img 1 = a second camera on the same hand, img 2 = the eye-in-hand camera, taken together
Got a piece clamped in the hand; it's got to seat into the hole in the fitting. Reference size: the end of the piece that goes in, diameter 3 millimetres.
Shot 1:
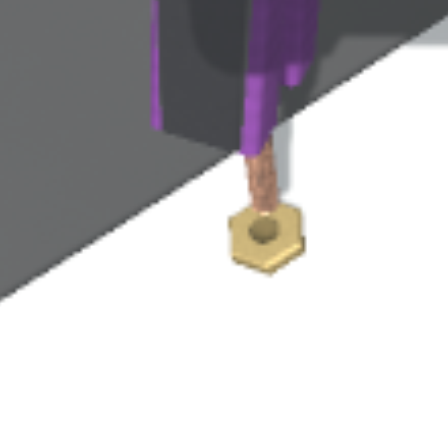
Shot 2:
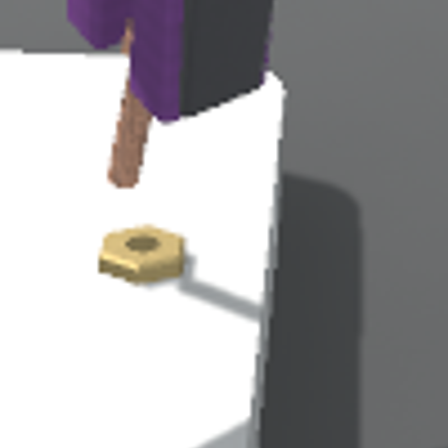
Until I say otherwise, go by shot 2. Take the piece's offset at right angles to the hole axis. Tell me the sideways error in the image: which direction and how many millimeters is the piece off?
Left, 1.8 mm

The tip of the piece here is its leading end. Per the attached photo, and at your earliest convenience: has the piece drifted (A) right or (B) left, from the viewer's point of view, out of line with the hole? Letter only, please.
B

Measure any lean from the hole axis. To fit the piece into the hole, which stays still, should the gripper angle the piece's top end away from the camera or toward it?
Angle the top end 15.2 degrees away from the camera.

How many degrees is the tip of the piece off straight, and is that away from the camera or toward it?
15.2°, away from the camera

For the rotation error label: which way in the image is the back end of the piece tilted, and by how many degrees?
Right, 9.8°

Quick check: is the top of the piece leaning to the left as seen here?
No.
